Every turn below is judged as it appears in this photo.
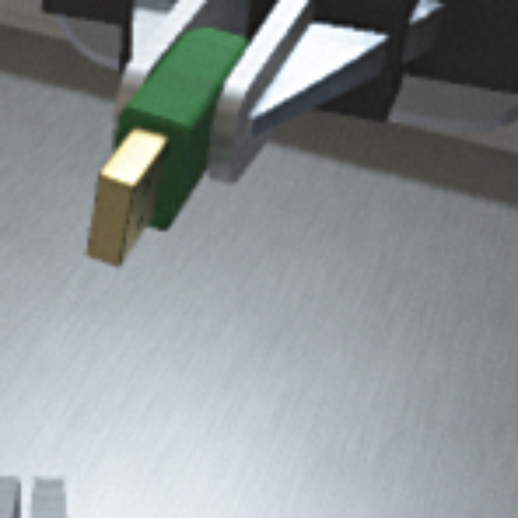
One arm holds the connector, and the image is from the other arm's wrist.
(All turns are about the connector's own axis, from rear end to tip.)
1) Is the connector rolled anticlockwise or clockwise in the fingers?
clockwise
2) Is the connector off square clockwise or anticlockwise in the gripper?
clockwise
